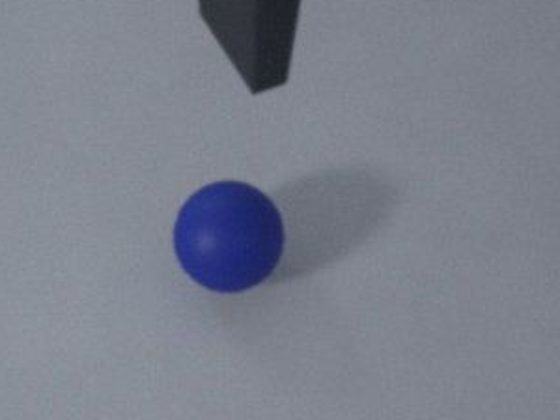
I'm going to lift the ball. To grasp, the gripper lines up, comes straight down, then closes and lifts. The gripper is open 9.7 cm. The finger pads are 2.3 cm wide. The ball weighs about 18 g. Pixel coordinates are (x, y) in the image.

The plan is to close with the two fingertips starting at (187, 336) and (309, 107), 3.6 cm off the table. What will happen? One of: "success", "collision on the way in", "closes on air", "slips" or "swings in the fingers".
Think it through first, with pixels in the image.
Way in: clear.
The fingers overlap it by 0.3 cm from their tips.
They meet a corner or a slope.
That's too steep for friction to hold.
Answer: slips
